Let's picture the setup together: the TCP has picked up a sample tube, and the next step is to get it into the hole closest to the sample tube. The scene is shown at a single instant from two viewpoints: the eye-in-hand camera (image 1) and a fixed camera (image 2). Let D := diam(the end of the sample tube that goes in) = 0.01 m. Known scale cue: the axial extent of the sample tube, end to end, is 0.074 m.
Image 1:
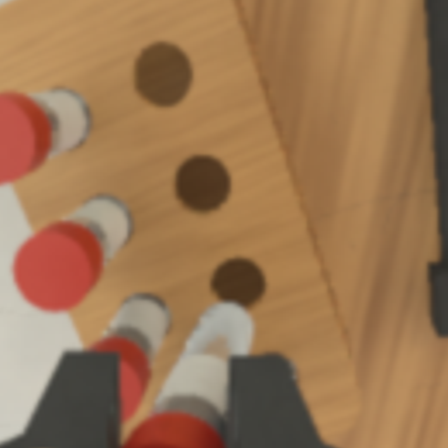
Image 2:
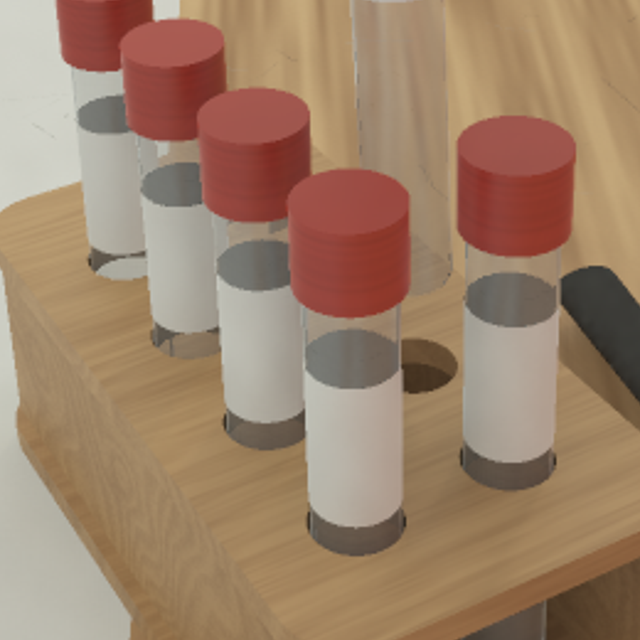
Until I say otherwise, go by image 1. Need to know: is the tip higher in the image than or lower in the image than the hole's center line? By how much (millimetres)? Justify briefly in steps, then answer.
Tip at (225, 329), hole at (238, 285)
Gap along the axis ≈ 16.1 mm
Pushed straight in, it lands at (231, 305)
Its miss has a component of 20.5 px down in the image
Scale that way ≈ 5.09 px/mm
Offset = 20.5 / 5.09 = 4.0 mm
=> Lower, 4.0 mm
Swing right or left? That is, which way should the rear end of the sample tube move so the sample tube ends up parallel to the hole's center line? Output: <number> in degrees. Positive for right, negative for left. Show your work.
Tip at (225, 329)
50 mm back along its center line: (190, 421)
If it were straight, that would be at (198, 442)
The difference has a component of 8.4 px left
At about 7.88 px/mm, that's 8.4 / 7.88 = 1.1 mm
Its rear end leans asin(1.1 / 50) = 1° that way, so its tip points right
=> 1
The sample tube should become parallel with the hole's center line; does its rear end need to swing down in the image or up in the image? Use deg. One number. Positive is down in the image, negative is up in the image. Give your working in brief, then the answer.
Tip at (225, 329)
50 mm back along its center line: (190, 421)
If it were straight, that would be at (198, 442)
The difference has a component of 20.8 px up in the image
At about 7.26 px/mm, that's 20.8 / 7.26 = 2.9 mm
Its rear end leans asin(2.9 / 50) = 3° that way, so its tip points down in the image
=> 3
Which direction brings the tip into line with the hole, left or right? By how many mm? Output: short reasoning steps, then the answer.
Tip at (225, 329), hole at (238, 285)
Gap along the axis ≈ 16.1 mm
Pushed straight in, it lands at (231, 305)
Its miss has a component of 5.9 px left
Scale that way ≈ 5.16 px/mm
Offset = 5.9 / 5.16 = 1.1 mm
=> Right, 1.1 mm
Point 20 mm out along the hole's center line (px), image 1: (231, 313)
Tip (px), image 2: (409, 275)
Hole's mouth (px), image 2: (413, 365)
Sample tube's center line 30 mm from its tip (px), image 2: (399, 38)
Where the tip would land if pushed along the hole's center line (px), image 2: (409, 386)
